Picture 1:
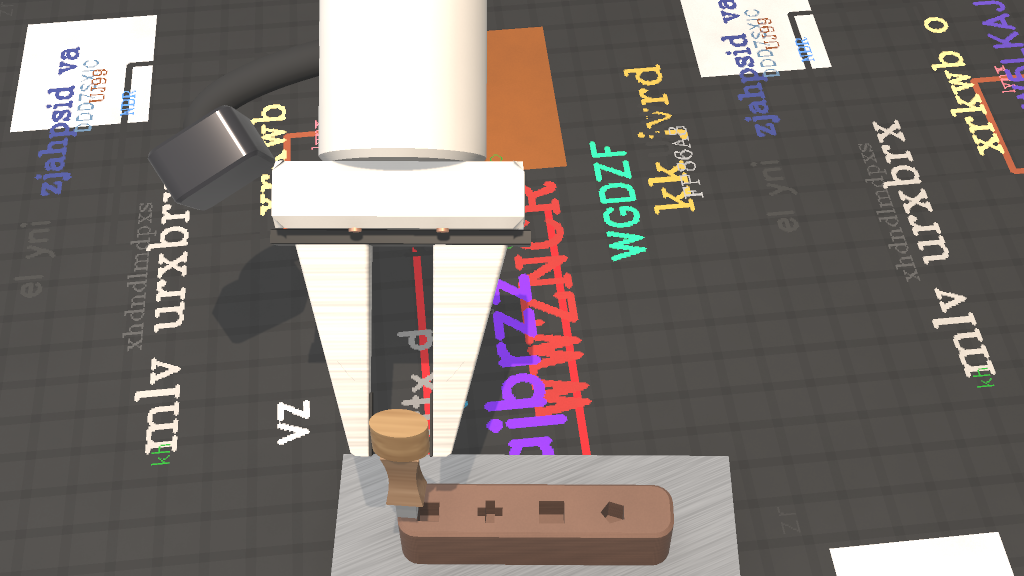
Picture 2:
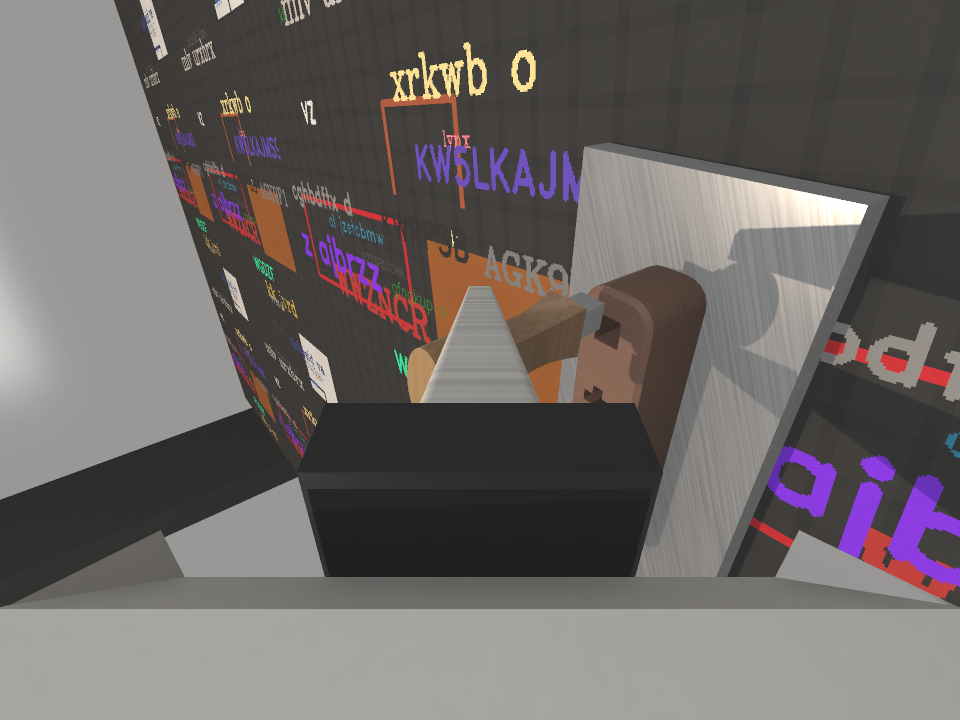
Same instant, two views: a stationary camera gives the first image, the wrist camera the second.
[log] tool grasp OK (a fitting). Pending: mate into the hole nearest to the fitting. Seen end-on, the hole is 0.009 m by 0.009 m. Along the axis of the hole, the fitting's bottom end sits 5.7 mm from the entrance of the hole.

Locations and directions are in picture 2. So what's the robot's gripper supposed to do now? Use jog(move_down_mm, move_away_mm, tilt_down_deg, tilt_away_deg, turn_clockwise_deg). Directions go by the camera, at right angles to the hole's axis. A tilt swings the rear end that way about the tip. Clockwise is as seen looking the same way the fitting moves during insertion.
jog(7.6, 3.4, -3, 4, -4)
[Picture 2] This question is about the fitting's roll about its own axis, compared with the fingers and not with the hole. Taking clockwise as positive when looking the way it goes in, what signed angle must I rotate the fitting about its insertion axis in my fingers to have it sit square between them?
-4°
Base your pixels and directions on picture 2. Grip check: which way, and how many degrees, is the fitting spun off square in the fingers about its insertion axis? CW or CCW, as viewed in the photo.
CW 4°
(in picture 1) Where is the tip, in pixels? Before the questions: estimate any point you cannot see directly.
[408, 509]
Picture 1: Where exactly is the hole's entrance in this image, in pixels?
[428, 511]
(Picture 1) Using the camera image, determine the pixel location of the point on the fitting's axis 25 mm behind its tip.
[404, 474]
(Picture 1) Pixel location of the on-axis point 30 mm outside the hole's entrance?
[424, 475]
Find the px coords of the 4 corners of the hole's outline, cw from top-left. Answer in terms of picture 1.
[418, 501], [439, 502], [438, 520], [417, 520]
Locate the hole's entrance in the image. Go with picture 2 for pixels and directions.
[606, 331]
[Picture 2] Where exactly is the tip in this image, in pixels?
[591, 310]
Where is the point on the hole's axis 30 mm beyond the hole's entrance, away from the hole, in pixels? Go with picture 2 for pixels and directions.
[531, 364]
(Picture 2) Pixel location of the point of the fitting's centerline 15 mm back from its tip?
[556, 327]
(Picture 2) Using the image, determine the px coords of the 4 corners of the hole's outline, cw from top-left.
[597, 312], [621, 324], [616, 350], [593, 338]
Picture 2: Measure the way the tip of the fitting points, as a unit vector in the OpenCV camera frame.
[0.74, -0.36, 0.56]
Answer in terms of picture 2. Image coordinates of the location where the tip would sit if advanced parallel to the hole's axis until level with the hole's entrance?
[604, 304]
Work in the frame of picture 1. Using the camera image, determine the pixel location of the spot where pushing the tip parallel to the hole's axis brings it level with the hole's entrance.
[409, 516]
